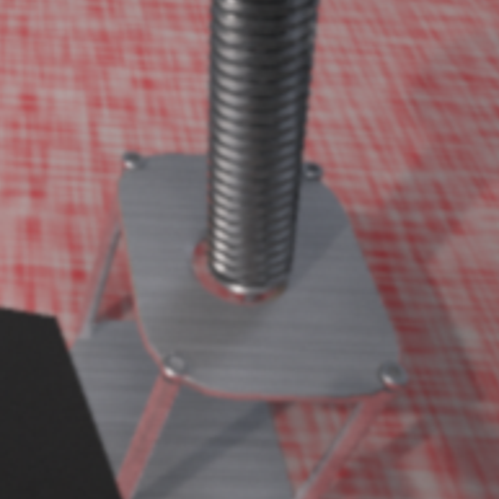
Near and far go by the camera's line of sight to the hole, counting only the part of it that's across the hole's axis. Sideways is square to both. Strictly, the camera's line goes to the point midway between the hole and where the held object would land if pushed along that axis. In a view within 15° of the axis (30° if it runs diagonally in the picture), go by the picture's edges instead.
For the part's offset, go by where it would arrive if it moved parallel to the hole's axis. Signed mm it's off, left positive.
-2 mm
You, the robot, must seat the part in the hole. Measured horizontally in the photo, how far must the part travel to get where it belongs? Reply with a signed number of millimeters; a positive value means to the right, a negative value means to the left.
-2 mm
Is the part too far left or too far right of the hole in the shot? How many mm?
Right, 2 mm
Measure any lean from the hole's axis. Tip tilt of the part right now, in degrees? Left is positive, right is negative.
-14°
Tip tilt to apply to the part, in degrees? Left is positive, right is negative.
+14°
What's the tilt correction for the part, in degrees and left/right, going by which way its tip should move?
14° left
